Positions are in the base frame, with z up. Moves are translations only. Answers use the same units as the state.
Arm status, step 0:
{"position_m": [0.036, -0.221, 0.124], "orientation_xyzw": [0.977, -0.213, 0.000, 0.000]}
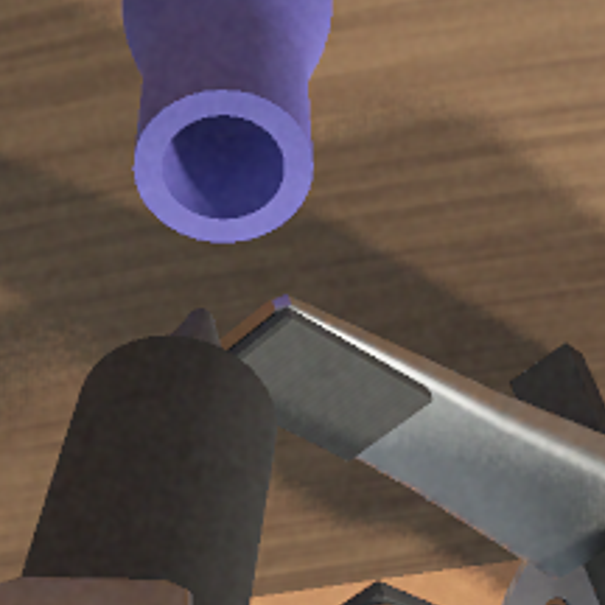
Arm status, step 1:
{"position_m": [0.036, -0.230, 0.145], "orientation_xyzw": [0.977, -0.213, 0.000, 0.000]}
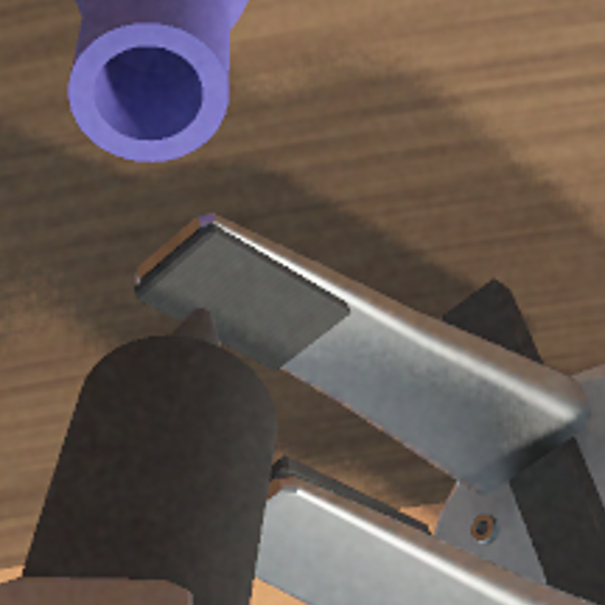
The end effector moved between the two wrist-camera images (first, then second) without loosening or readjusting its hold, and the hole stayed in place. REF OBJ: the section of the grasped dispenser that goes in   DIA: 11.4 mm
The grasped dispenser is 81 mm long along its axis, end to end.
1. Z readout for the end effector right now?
0.145
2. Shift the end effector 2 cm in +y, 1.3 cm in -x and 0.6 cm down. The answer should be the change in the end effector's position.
[-0.013, 0.020, -0.006]
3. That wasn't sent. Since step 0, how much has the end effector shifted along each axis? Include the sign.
[0.000, -0.009, 0.021]
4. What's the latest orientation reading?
[0.977, -0.213, 0.000, 0.000]
